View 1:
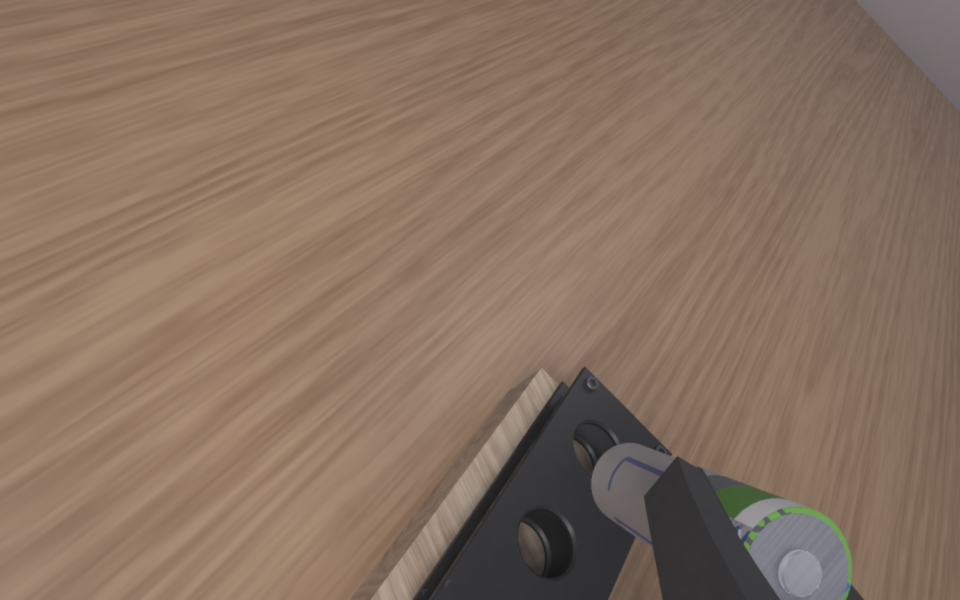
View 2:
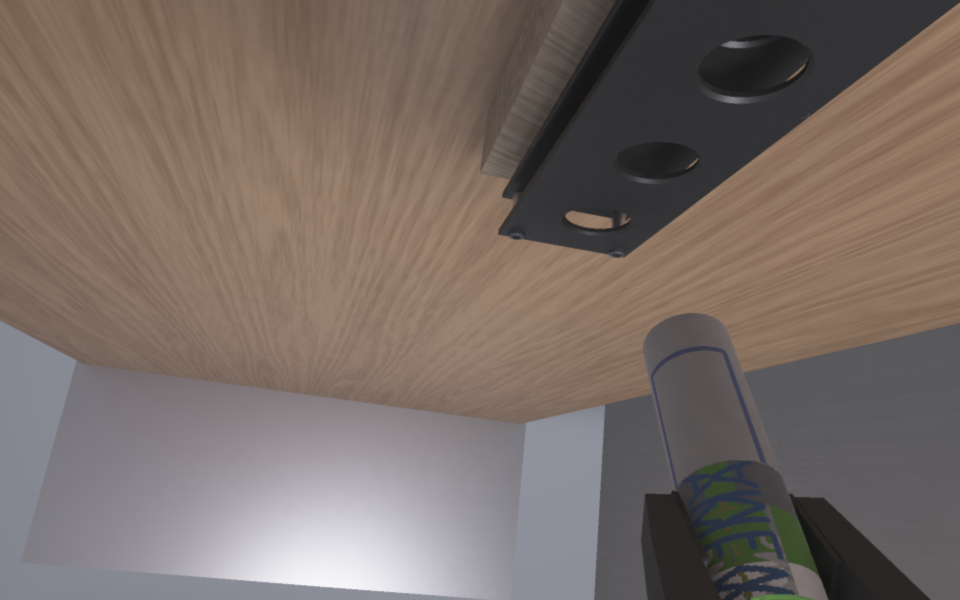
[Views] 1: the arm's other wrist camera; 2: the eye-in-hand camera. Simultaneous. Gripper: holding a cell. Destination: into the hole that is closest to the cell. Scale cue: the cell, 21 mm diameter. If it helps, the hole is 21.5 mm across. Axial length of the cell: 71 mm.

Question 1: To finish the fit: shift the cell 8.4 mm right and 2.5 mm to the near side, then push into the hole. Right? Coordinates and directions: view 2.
No. That move goes the wrong way. Tilt the cell's tail end 11 degrees left and 33 degrees to the far side, pivoting on its leading end. Move the cell 8.4 mm left and 2.5 mm to the near side. Then guide it straight in.
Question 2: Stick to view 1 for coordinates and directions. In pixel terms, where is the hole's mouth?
(547, 541)
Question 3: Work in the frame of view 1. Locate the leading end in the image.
(628, 482)
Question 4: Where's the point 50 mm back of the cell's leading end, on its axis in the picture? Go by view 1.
(731, 536)
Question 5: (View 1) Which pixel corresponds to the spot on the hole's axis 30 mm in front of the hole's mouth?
(608, 518)
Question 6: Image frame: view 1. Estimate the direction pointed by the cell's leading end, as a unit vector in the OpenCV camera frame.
[-0.18, 0.06, 0.98]
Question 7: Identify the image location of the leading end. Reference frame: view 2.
(685, 344)
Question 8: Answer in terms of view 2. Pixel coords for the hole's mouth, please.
(657, 164)
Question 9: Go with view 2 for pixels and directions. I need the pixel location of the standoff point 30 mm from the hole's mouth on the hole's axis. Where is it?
(652, 269)
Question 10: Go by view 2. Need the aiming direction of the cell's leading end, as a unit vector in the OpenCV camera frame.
[0.03, -0.63, 0.77]
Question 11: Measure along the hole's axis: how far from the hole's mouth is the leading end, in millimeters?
48.6 mm
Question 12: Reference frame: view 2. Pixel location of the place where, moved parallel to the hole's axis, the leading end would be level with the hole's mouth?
(689, 167)
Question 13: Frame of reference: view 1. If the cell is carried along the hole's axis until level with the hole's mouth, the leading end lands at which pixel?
(526, 526)
